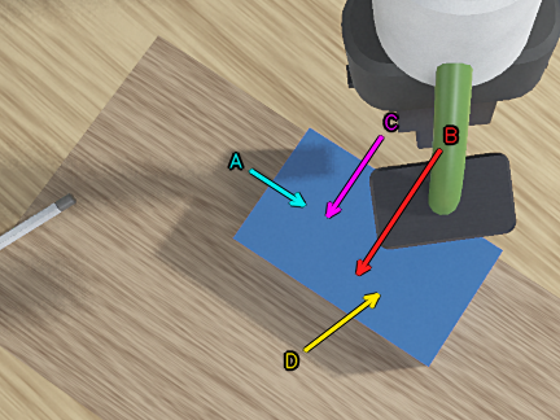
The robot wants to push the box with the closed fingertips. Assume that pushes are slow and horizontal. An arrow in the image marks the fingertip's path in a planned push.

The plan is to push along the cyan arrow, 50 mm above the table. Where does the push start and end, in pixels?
From [251, 171] to [303, 204]

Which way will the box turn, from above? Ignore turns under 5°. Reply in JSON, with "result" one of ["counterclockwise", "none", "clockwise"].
{"result": "none"}
